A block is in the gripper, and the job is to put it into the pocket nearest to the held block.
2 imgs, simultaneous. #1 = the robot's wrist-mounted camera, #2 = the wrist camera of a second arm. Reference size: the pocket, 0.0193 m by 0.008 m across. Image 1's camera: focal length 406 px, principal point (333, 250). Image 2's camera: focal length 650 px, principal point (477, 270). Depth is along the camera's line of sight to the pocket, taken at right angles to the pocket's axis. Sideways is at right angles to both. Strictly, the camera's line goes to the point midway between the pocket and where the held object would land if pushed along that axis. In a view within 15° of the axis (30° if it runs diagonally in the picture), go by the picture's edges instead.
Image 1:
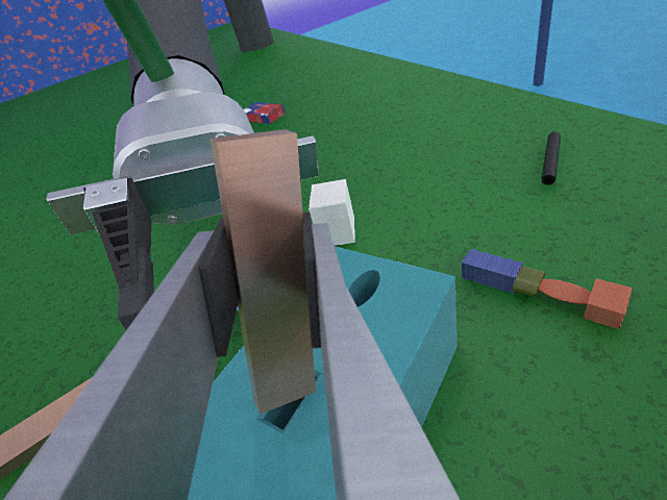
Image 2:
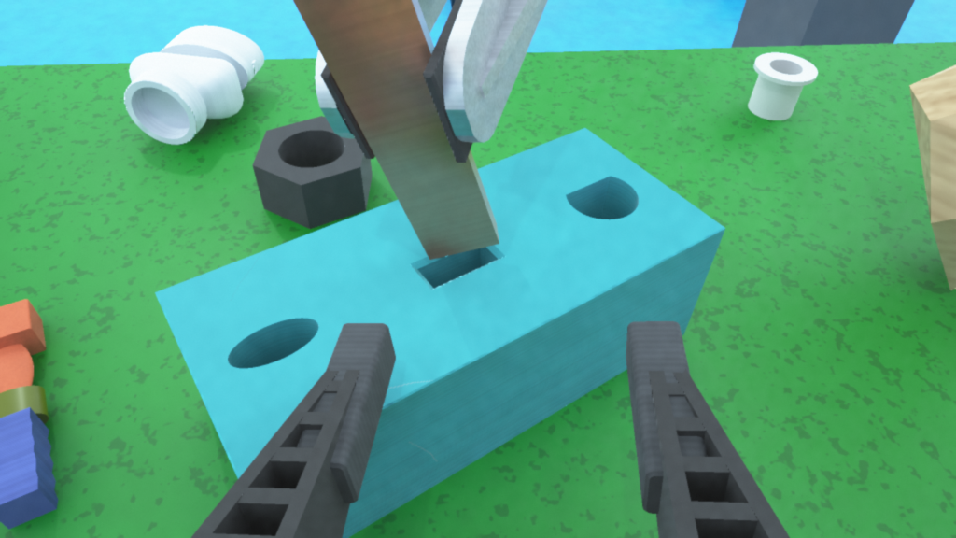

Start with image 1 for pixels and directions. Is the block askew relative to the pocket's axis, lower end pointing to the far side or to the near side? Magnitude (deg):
Near side, 9.1°
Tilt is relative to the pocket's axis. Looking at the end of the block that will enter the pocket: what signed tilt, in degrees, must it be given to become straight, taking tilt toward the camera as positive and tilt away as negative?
-9.1°
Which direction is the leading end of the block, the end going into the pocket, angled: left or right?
left
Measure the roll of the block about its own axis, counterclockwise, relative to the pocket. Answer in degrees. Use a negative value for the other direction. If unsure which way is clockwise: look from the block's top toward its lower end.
-29.3
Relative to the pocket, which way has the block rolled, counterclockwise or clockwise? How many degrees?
Clockwise, 29.3°
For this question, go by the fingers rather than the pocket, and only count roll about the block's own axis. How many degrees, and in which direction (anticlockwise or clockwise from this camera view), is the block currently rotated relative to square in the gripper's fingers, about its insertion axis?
21.7°, anticlockwise
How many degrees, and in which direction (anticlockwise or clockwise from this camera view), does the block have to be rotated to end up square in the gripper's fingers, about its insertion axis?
21.7°, clockwise
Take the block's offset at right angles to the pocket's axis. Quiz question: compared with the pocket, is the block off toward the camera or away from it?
Toward it
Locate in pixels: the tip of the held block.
(284, 395)
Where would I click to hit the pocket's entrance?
(290, 395)
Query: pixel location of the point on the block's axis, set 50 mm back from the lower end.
(267, 246)
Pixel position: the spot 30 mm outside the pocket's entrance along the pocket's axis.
(258, 338)
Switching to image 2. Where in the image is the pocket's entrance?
(458, 260)
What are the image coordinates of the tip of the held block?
(463, 241)
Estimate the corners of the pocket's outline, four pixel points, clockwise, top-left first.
(417, 265), (480, 237), (498, 255), (433, 284)
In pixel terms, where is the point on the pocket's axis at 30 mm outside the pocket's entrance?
(458, 162)
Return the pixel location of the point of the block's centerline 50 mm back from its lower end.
(395, 87)
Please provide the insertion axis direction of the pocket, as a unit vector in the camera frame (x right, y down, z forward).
[-0.03, 0.71, 0.71]
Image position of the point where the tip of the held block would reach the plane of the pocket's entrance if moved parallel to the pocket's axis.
(463, 254)
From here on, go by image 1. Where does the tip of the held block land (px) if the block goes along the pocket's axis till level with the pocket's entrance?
(288, 403)
